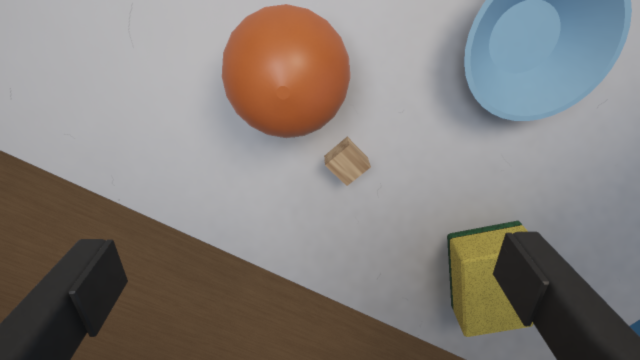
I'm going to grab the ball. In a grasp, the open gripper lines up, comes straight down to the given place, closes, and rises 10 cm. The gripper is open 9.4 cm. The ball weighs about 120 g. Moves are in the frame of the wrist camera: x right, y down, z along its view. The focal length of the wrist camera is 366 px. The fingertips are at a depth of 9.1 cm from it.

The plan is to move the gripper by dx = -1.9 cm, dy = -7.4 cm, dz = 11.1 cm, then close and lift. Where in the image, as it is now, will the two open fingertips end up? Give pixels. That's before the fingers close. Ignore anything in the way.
(196, 82) and (367, 81)

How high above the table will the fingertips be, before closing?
4.5 cm

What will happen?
It's held firmly, and lifts cleanly.

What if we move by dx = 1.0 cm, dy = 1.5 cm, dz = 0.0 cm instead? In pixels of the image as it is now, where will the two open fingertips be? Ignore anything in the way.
(163, 319) and (539, 310)

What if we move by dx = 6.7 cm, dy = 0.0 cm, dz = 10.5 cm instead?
(354, 217) and (527, 214)

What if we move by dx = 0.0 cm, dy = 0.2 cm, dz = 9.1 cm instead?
(221, 223) and (409, 220)
